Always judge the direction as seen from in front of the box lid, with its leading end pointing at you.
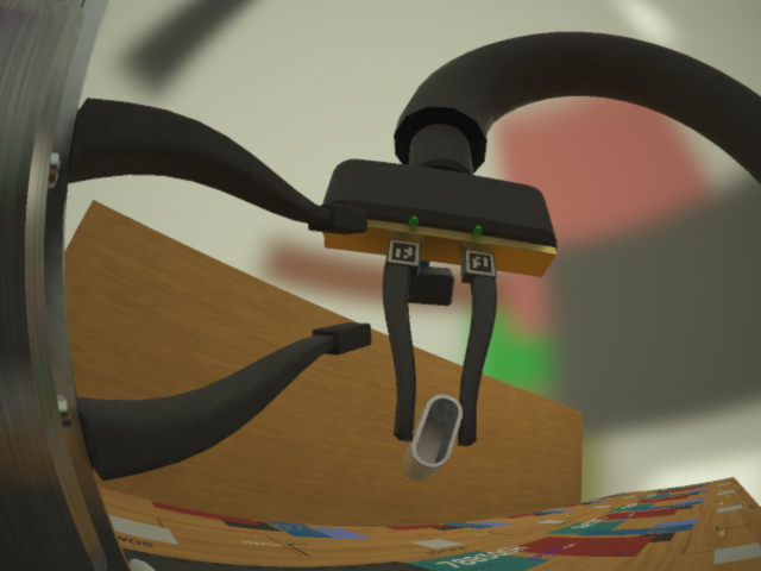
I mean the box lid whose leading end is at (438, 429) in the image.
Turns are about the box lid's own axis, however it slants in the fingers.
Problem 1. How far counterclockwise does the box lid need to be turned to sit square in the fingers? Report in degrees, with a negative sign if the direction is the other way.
15.1
